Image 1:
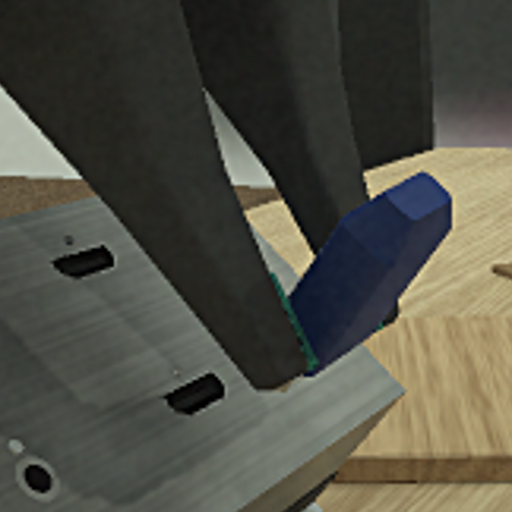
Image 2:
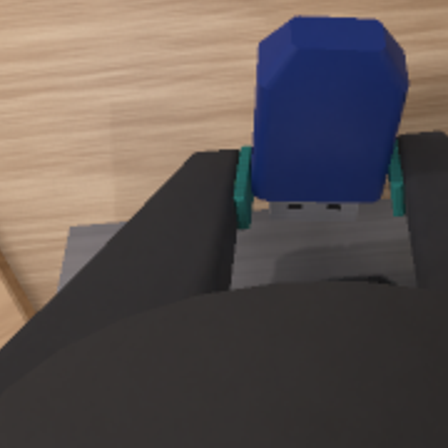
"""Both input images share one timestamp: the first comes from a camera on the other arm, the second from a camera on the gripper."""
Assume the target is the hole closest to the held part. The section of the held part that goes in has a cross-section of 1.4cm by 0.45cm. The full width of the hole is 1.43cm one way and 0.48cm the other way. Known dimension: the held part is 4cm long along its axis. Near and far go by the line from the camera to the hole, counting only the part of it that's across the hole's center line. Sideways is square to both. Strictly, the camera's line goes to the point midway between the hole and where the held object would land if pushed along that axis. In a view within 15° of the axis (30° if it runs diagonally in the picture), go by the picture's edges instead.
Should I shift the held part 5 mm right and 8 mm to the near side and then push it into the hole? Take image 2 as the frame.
No. Swing the held part's back end 10.1° left, pivoting on its tip. Then make that move, and push it straight in.

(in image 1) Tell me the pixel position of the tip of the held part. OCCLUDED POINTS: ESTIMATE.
[292, 370]

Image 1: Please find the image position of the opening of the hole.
[197, 394]

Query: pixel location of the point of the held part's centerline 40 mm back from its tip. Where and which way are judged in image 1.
[418, 196]

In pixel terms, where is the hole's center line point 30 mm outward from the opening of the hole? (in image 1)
[302, 263]

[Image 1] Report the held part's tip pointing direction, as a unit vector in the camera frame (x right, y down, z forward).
[-0.45, 0.78, 0.43]

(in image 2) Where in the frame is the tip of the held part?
[311, 210]

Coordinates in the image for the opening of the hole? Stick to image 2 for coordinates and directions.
[352, 291]

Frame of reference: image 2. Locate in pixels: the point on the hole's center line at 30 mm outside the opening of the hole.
[339, 183]

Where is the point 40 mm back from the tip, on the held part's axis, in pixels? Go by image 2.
[337, 34]

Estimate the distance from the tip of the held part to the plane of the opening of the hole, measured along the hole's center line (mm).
13 mm

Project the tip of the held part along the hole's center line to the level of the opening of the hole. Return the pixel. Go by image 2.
[318, 252]

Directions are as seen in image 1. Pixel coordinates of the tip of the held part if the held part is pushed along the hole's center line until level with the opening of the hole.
[248, 423]

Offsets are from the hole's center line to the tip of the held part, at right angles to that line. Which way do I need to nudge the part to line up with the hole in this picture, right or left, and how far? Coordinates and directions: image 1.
Left, 9 mm

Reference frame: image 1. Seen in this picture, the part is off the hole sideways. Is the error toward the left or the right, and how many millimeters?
Toward the right, 9 mm
